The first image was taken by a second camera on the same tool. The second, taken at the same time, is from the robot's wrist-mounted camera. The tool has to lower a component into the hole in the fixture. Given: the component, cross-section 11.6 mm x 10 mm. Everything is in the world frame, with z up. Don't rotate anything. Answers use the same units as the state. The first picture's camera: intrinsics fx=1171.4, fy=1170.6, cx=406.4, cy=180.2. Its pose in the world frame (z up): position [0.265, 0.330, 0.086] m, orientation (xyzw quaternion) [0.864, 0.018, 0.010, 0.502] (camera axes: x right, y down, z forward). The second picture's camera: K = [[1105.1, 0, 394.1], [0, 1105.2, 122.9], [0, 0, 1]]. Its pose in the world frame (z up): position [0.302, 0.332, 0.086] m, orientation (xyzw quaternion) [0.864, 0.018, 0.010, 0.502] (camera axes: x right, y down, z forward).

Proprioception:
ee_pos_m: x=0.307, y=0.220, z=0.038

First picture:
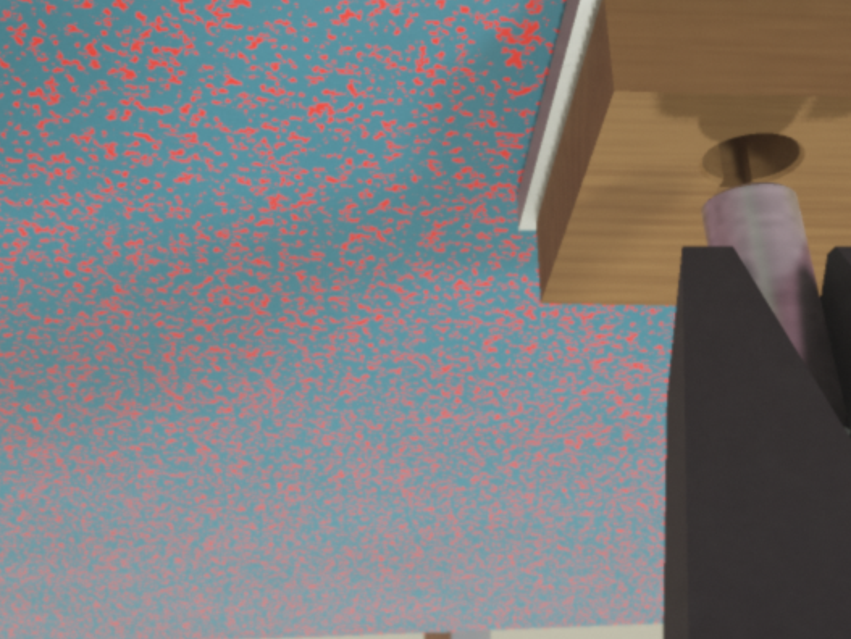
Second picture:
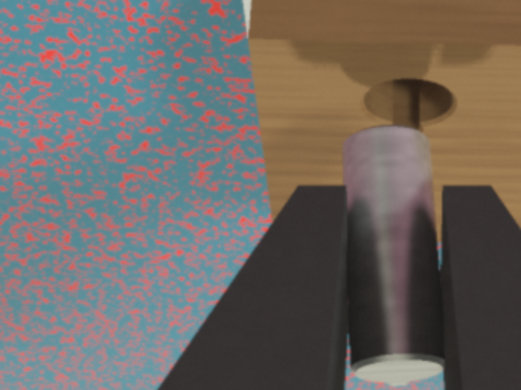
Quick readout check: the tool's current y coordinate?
0.220 m
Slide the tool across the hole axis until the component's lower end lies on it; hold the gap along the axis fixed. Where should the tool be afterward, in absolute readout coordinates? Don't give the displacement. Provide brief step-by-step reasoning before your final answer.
Now at x=0.307, y=0.220, z=0.038
Move by x=0.003, y=-0.004, z=0.000
x: 0.307 + 0.003 = 0.310
y: 0.220 - 0.004 = 0.216
z: 0.038 + 0.000 = 0.038
Final answer: x=0.310, y=0.216, z=0.038
